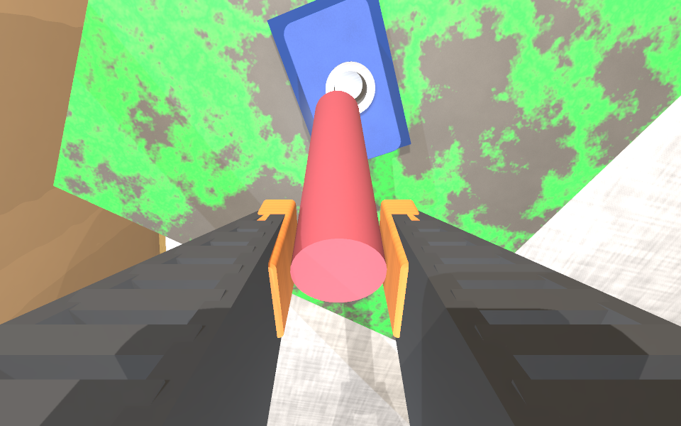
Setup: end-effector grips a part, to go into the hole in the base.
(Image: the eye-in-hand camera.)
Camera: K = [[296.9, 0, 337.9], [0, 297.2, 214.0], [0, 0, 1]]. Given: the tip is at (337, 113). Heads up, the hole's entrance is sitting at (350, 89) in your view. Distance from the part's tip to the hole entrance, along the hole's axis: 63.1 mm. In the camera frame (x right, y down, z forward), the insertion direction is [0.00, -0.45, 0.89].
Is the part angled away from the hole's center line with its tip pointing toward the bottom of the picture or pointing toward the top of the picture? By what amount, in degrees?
12° up
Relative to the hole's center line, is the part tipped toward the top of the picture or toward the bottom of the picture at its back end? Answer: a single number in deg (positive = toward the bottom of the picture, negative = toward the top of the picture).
+12
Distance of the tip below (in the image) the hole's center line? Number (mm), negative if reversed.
+6.3
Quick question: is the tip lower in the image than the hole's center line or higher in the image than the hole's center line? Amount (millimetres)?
6.3 mm lower
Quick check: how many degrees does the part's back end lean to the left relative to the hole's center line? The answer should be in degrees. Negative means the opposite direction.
0
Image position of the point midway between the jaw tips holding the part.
(338, 230)
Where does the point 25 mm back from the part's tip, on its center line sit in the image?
(337, 134)
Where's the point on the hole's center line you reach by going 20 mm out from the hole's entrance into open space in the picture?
(351, 92)
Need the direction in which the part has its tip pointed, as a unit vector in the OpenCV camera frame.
[-0.01, -0.62, 0.78]
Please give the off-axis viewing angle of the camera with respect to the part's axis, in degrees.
20
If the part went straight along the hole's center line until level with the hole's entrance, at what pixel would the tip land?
(337, 99)
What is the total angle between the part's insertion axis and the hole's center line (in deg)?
12
